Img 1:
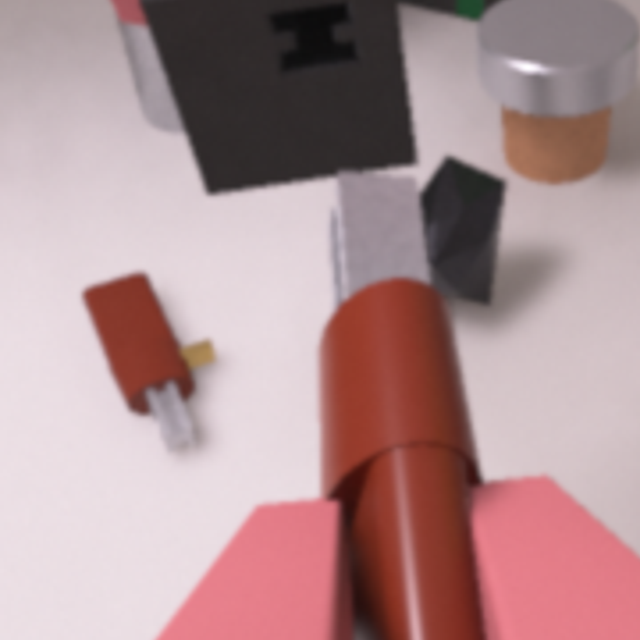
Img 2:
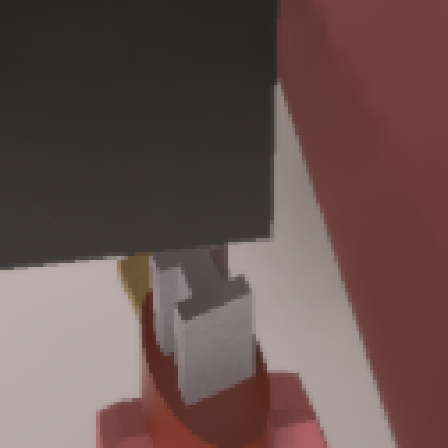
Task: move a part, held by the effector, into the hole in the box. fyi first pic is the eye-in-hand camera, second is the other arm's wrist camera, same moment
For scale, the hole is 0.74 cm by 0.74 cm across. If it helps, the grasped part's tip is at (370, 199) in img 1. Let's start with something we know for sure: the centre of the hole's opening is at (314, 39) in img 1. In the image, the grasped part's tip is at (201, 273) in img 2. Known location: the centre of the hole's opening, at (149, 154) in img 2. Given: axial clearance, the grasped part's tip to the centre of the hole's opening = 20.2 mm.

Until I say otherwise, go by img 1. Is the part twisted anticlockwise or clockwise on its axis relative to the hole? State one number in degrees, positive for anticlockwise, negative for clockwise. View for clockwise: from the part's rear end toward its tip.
-17.1
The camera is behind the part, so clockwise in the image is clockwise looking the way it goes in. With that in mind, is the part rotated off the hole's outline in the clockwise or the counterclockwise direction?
It's rotated off in the clockwise direction.
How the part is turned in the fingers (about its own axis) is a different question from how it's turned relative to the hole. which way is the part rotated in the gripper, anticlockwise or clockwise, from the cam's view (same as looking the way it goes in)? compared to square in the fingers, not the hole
clockwise
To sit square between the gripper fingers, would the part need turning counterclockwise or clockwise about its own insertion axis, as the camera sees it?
Counterclockwise
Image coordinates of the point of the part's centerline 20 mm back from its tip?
(390, 395)
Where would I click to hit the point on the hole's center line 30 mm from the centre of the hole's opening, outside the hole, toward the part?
(333, 290)
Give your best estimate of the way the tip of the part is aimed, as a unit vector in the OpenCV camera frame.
[-0.08, -0.77, 0.63]
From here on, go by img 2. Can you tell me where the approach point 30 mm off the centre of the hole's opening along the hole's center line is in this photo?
(163, 342)
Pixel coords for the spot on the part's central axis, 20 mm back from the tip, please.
(204, 380)
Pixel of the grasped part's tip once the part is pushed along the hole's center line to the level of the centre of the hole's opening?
(196, 139)
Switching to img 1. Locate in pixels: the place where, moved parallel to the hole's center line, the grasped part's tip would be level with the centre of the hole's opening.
(354, 40)
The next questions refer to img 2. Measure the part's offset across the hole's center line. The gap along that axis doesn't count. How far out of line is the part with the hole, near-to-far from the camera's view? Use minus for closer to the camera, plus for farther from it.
+1.1 mm
